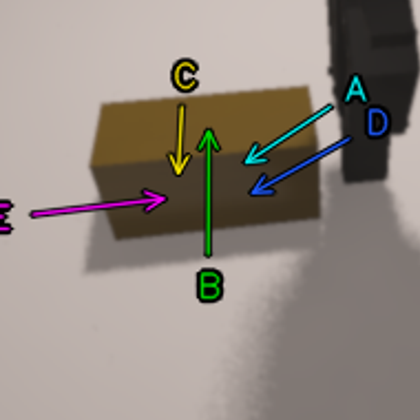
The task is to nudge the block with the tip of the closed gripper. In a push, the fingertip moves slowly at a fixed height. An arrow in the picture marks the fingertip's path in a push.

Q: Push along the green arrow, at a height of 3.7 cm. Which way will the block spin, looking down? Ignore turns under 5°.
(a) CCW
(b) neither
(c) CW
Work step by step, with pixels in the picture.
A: The push goes from [208, 254] to [208, 131].
In the picture, it goes mostly up.
The center of mass is at [213, 161]. Projected to the push's height, it's at [208, 136].
The push's line passes through the center of mass.
Pushing up, through the center of mass, slides it with almost no turn.
Answer: b
